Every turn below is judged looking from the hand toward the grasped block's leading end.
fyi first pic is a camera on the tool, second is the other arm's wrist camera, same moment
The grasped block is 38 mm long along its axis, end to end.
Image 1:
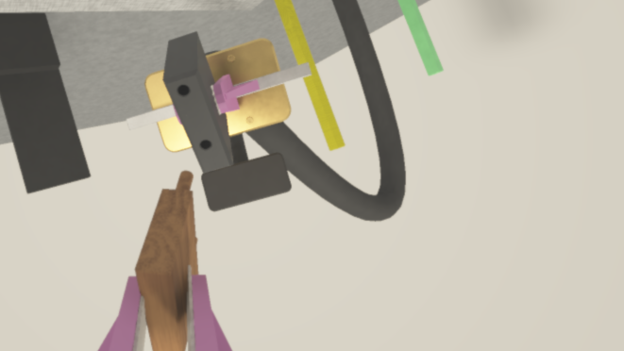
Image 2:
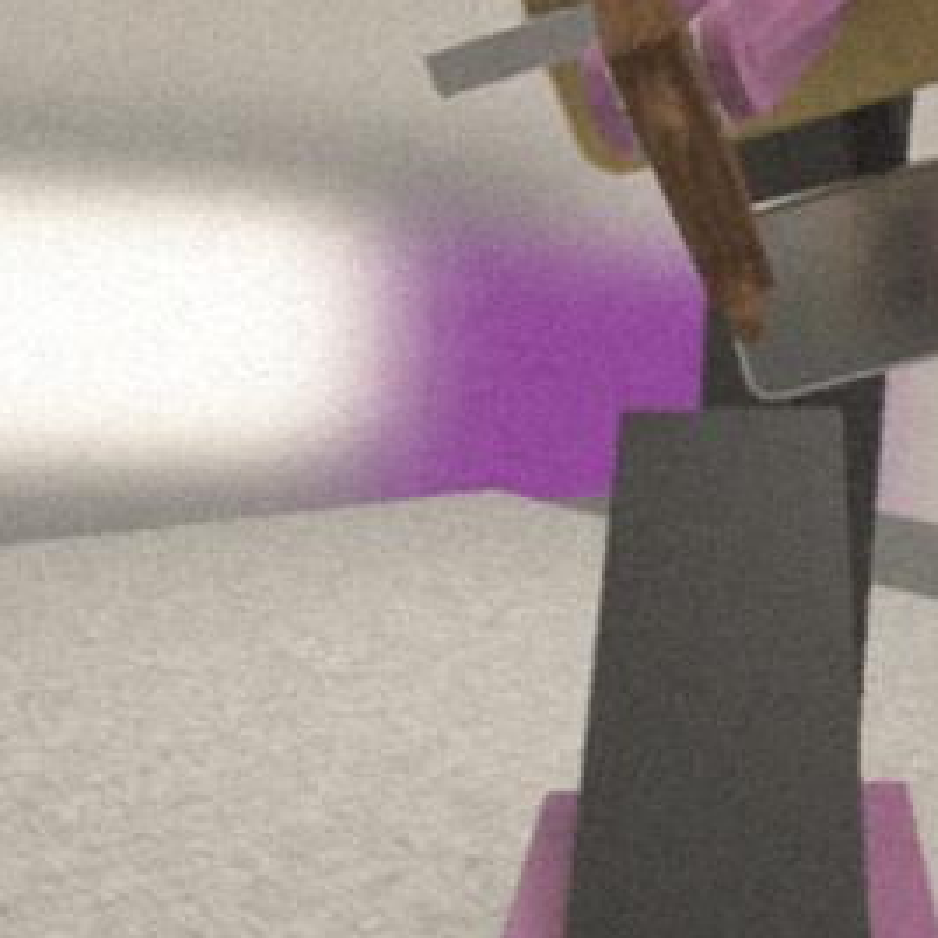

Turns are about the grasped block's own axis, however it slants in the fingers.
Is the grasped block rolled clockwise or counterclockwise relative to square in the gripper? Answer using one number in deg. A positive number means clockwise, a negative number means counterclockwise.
-5
